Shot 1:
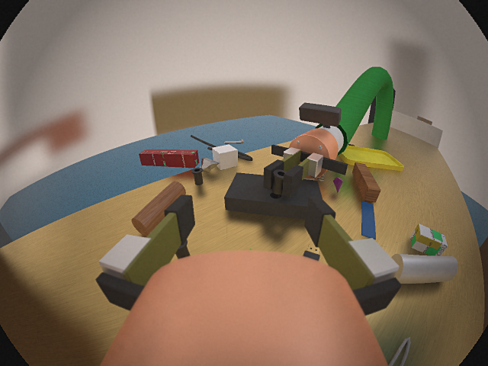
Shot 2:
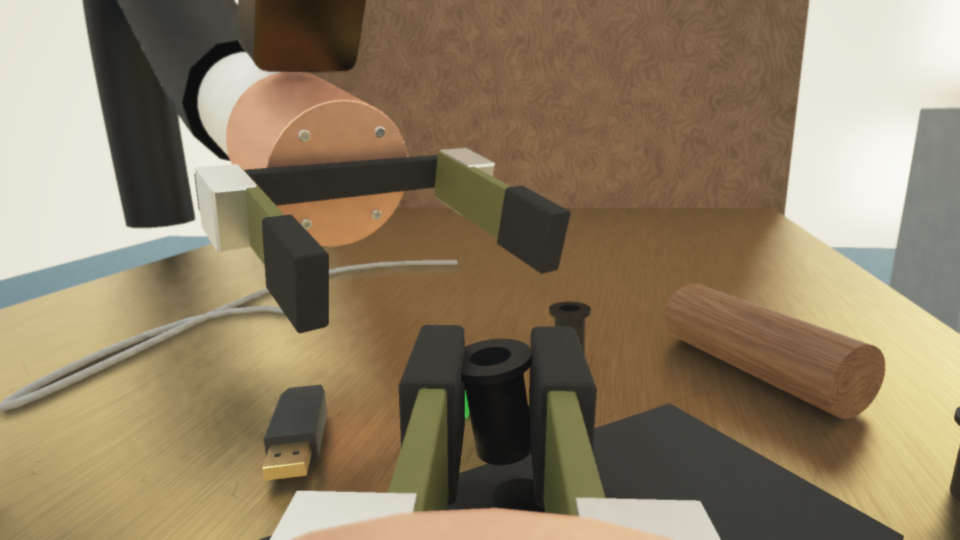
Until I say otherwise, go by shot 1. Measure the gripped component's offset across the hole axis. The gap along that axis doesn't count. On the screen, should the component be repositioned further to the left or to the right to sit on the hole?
It should be repositioned further to the left.
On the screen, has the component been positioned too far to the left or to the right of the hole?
It has been positioned too far to the right.
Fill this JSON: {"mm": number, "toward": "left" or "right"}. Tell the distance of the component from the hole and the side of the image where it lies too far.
{"mm": 1, "toward": "right"}
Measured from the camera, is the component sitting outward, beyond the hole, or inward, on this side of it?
Inward
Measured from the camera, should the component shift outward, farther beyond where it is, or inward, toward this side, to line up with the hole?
Outward
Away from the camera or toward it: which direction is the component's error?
Toward the camera.
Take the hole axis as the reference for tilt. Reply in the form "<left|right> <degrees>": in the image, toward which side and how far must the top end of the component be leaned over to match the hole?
left 6
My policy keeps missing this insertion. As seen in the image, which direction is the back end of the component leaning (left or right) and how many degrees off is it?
Right, 6 degrees
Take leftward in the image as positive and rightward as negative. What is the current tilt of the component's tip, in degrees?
6°
